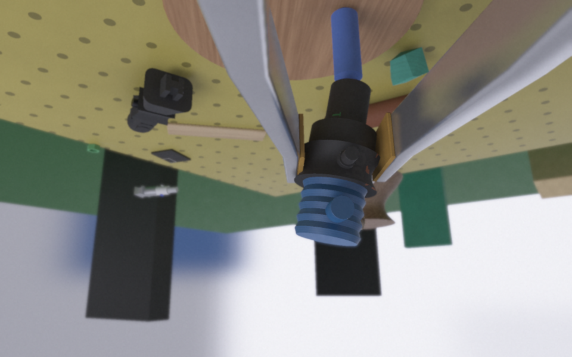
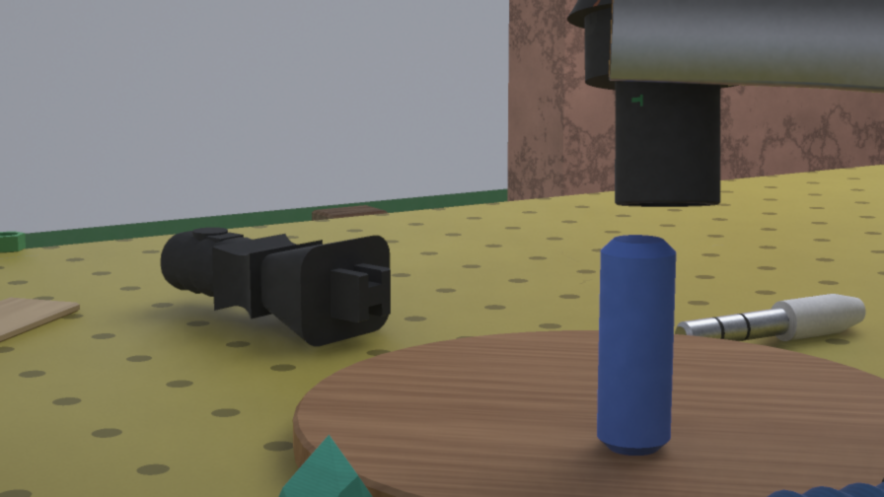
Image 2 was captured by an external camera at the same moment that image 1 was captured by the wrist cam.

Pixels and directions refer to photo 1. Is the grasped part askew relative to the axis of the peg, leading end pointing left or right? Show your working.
Leading end at x=350, y=88
50 mm back along its center line: x=331, y=203
If it were straight, that would be at x=358, y=205
The difference has a component of 26.5 px left
At about 2.63 px/mm, that's 26.5 / 2.63 = 10.1 mm
Its rear end leans asin(10.1 / 50) = 12° that way, so its leading end points right
Answer: Right
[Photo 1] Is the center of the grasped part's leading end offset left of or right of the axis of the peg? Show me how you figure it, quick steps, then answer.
Leading end at x=350, y=88, peg at x=348, y=81
Gap along the axis ≈ 5.7 mm
Pushed straight on, it lands at x=349, y=76
Its miss has a component of 1.7 px right
Scale that way ≈ 2.38 px/mm
Offset = 1.7 / 2.38 = 0.7 mm
Answer: Right
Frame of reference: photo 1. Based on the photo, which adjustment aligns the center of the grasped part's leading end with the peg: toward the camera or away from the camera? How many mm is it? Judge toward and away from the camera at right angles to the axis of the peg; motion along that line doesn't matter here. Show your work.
Photo 1: leading end at x=350, y=88, peg at x=348, y=81
Photo 2: leading end at x=667, y=204, peg at x=638, y=239
Let g be the gap along the axis, d the offset away from photo 1's camera, and s the offset to the right in photo 1
s ≈ 0.7 mm
In photo 1 it looks 2.8 mm out along the axis: 0.87 g + 0.49 d = 2.8
In photo 2 it looks 4.4 mm across the axis (right is positive): -0.97 d + 0.25 s = 4.4
Solving: g = 5.7 mm, d = -4.4 mm
Answer: Away, 4.4 mm
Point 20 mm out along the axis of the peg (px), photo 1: x=351, y=124
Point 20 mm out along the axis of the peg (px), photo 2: x=641, y=115
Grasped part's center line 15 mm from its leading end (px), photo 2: x=667, y=111
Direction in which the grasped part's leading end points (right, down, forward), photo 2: [0.00, 1.00, -0.02]
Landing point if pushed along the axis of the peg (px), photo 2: x=666, y=239
